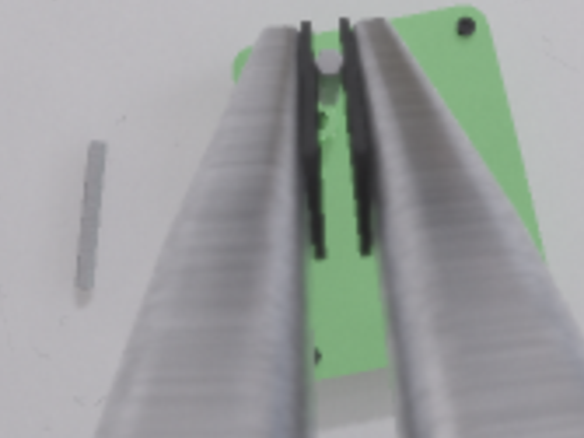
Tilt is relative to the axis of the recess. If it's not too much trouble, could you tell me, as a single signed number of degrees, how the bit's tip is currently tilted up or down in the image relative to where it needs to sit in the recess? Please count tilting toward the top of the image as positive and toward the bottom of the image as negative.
+4°
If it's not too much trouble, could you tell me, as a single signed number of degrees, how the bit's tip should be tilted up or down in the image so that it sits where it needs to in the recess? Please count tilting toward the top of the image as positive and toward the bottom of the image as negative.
-4°
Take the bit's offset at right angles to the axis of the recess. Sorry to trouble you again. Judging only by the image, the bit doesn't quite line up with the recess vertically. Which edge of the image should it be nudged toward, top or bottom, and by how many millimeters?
Top, 1 mm
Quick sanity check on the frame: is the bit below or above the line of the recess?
Below
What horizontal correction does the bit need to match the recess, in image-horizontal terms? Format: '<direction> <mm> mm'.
left 3 mm
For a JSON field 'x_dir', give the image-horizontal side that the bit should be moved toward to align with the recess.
left
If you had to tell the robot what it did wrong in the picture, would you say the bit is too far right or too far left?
I'd say it's too far right.
